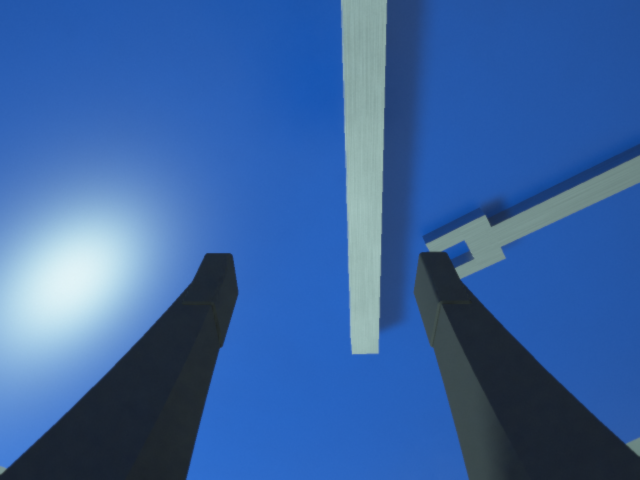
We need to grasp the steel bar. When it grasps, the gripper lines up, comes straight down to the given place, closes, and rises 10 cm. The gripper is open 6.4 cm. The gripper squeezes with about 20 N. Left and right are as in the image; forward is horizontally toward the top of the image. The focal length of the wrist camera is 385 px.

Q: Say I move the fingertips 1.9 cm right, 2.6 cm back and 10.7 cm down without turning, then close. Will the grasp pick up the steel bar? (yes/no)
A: yes

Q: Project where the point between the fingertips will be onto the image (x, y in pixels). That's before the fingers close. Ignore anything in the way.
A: (355, 206)

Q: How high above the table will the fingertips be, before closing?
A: 0.6 cm

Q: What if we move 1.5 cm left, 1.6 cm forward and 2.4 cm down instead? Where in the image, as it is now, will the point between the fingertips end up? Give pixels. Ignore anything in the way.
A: (287, 202)

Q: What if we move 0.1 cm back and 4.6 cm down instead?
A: (325, 216)

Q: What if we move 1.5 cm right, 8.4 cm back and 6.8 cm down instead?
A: (348, 318)

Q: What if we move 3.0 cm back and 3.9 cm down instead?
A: (324, 276)
